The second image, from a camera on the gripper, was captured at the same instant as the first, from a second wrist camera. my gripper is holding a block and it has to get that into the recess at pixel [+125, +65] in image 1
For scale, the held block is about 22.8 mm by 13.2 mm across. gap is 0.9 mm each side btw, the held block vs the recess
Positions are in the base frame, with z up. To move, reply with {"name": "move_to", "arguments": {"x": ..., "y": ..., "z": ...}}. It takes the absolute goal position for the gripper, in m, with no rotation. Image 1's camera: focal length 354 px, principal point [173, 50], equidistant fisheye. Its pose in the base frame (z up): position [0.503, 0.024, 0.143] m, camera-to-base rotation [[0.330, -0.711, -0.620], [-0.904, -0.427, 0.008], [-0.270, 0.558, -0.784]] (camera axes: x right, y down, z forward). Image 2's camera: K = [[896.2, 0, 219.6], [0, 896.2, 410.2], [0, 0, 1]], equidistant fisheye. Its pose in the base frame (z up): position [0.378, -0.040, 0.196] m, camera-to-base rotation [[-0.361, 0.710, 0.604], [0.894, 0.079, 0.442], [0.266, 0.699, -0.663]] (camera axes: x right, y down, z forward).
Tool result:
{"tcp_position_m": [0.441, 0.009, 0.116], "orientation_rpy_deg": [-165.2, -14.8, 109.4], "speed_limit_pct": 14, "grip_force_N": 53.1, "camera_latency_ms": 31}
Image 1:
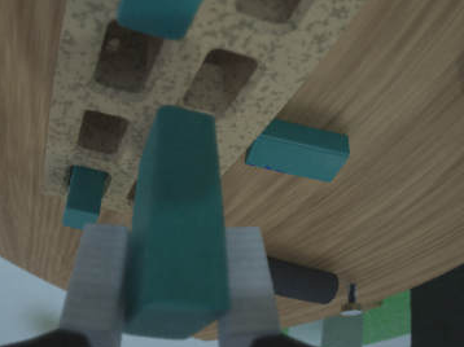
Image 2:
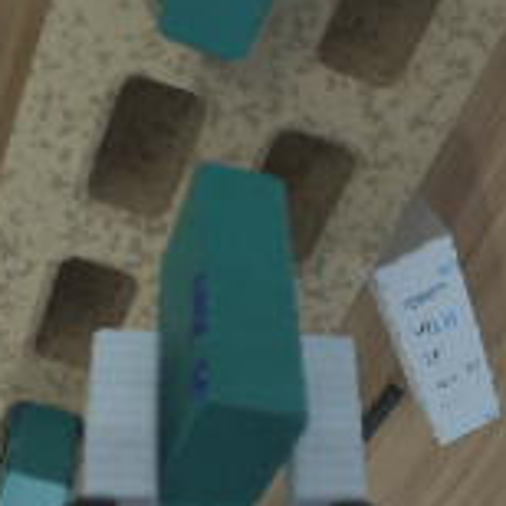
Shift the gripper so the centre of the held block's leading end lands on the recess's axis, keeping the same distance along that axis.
{"name": "move_to", "arguments": {"x": 0.443, "y": 0.023, "z": 0.120}}

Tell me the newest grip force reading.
53.1 N
